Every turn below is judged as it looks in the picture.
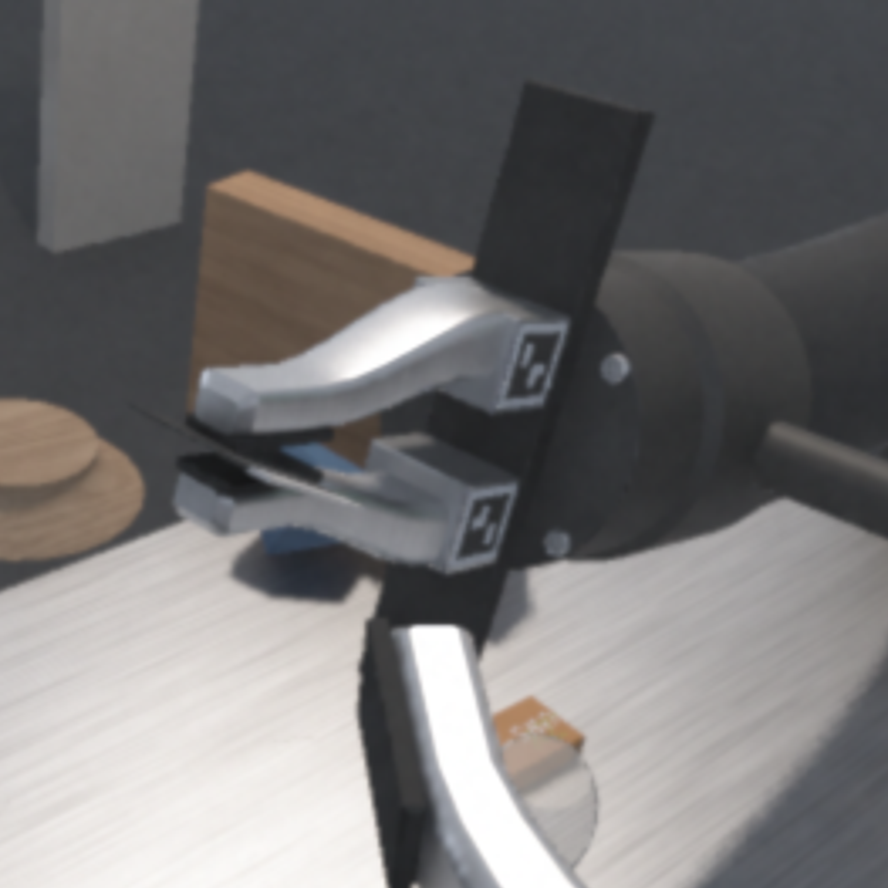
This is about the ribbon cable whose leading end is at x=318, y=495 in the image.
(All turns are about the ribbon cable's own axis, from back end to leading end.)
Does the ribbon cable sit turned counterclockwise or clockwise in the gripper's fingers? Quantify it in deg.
clockwise, 17°
